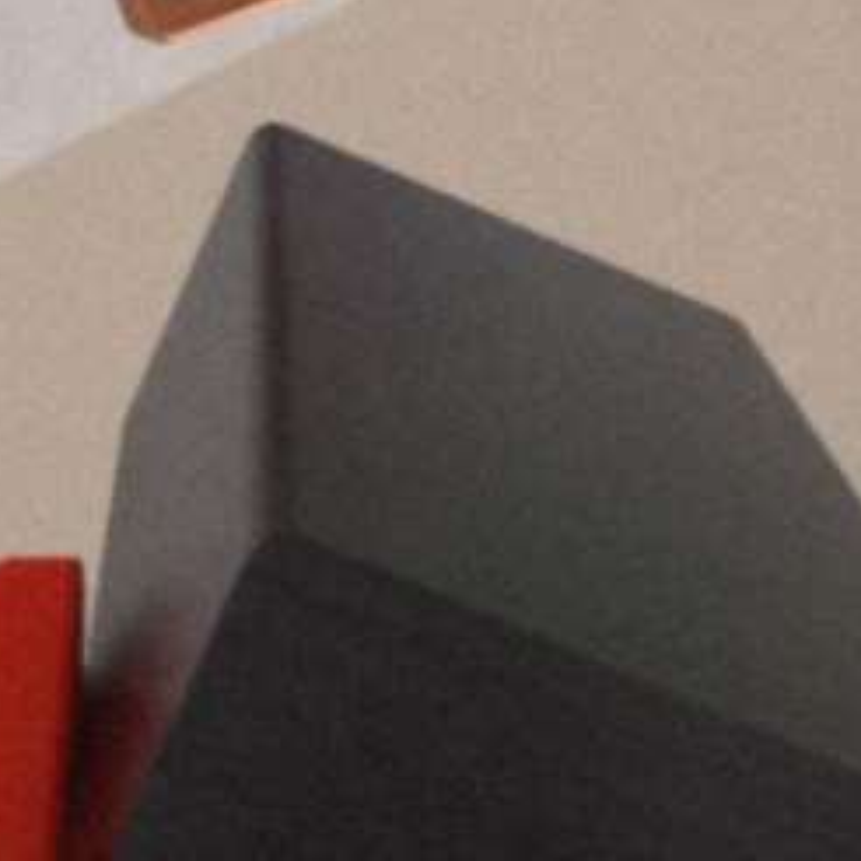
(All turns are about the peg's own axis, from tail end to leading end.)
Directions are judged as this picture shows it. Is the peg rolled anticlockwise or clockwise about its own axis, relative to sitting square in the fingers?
clockwise

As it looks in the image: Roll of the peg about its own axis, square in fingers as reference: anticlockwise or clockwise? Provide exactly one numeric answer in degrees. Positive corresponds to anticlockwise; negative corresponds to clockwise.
-23.5
